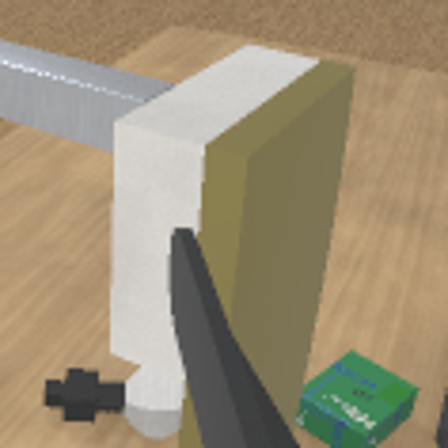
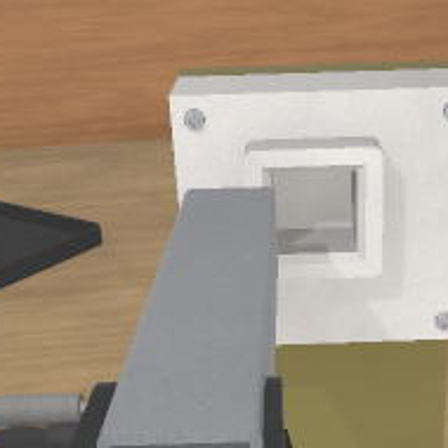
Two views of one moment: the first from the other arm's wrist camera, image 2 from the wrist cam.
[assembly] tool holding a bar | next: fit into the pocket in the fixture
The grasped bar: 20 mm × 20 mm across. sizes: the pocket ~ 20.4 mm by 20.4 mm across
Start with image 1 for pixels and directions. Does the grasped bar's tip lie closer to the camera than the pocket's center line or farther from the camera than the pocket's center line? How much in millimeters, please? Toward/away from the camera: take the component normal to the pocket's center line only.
Farther, 16.4 mm

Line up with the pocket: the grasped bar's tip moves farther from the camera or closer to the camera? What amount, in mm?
Closer, 16.4 mm

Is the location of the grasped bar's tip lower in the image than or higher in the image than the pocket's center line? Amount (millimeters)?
Higher, 9.8 mm

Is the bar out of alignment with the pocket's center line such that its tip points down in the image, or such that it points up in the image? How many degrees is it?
Down, 1 degree
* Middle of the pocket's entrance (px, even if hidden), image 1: (160, 158)
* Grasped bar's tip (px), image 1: (158, 122)
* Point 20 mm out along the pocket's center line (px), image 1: (101, 141)
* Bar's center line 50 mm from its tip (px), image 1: (30, 86)
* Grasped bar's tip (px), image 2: (232, 231)
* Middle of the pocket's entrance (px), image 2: (315, 216)
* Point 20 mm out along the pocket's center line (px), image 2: (318, 246)
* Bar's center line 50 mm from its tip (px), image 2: (216, 322)
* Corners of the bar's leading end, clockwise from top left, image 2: (184, 189), (274, 186), (278, 271), (191, 273)
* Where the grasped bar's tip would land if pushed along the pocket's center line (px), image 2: (234, 213)
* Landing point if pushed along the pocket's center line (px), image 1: (193, 132)

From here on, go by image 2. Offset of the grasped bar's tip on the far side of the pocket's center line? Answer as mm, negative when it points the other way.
-0.3
